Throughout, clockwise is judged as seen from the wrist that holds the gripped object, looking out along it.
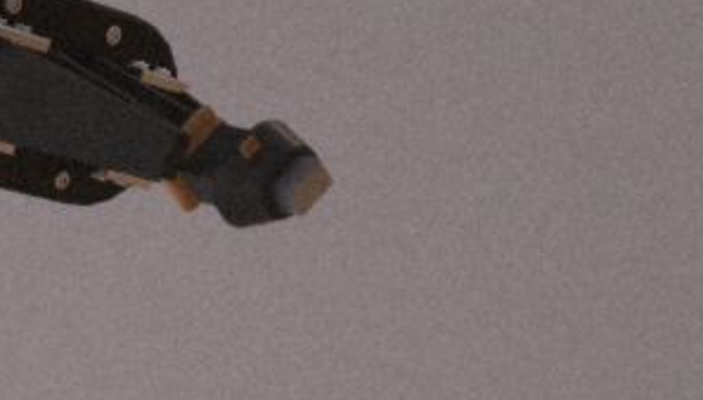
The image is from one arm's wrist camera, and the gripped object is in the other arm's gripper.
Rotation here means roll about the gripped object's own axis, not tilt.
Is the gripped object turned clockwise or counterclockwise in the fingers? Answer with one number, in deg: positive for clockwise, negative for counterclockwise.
-31
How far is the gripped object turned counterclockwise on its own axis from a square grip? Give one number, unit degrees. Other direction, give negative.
+31
